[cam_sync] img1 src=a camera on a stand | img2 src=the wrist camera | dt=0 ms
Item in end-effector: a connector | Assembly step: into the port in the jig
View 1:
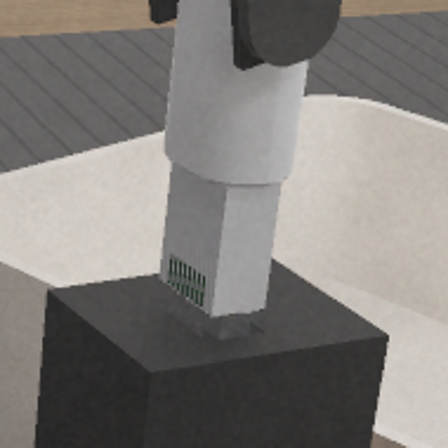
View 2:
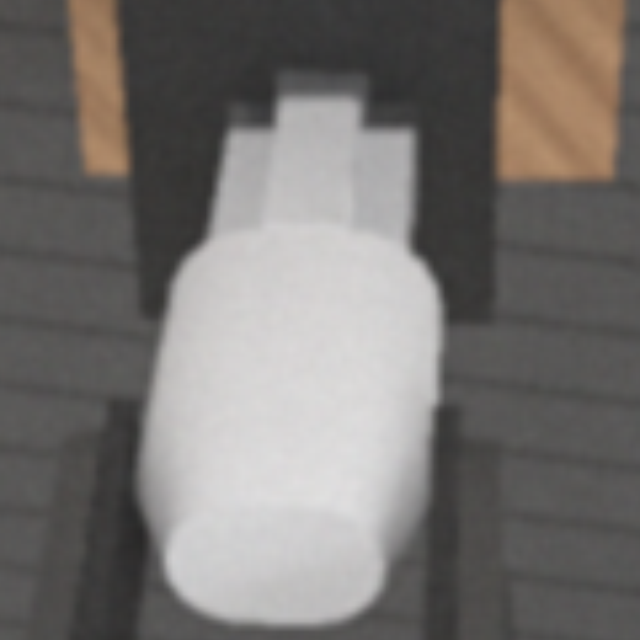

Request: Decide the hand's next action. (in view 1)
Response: It's lined up and straight, so guide it straight in.
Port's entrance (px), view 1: (208, 316)
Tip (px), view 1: (210, 295)
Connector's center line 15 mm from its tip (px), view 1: (226, 164)
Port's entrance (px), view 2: (324, 153)
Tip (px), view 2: (322, 173)
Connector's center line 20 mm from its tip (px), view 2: (300, 353)
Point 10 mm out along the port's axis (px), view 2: (314, 236)
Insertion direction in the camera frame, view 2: [0.08, -0.61, 0.79]
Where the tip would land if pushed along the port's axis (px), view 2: (324, 153)
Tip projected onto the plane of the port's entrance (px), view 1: (208, 316)

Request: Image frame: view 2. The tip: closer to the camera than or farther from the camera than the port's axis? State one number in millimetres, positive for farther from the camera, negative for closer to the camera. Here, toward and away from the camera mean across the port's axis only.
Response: 0.0
